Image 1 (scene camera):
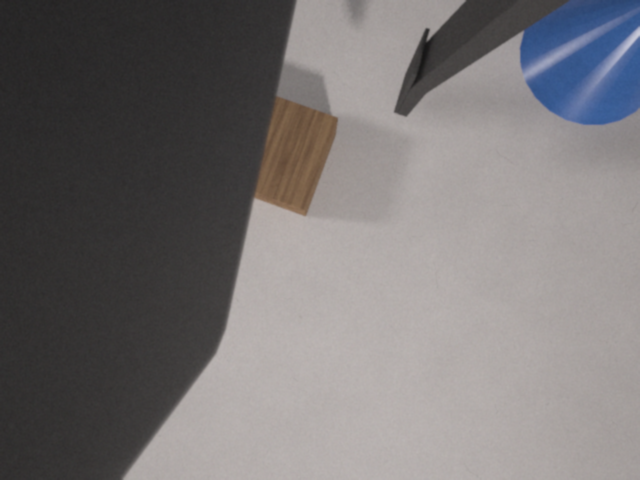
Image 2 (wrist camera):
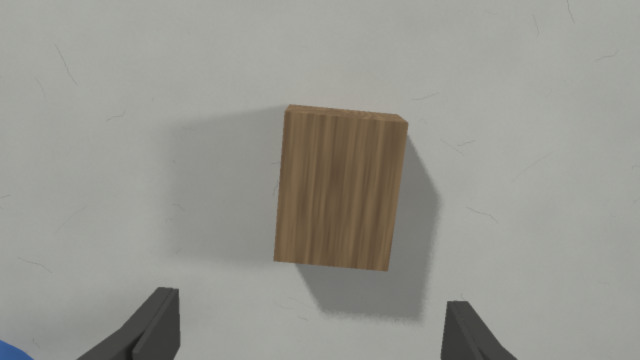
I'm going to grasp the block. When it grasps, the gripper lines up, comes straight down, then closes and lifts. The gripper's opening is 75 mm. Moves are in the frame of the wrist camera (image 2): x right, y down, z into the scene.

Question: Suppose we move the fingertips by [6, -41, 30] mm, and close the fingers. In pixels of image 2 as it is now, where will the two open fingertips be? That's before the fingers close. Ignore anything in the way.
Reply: [222, 174] and [437, 184]

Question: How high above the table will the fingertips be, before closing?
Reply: 8 mm

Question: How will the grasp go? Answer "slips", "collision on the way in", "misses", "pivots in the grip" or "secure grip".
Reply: secure grip

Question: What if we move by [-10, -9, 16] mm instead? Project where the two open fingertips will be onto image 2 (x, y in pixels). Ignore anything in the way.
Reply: [164, 273] and [399, 284]

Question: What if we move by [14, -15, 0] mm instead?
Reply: [229, 265] and [492, 278]

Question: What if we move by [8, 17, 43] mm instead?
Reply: [234, 329] and [434, 338]
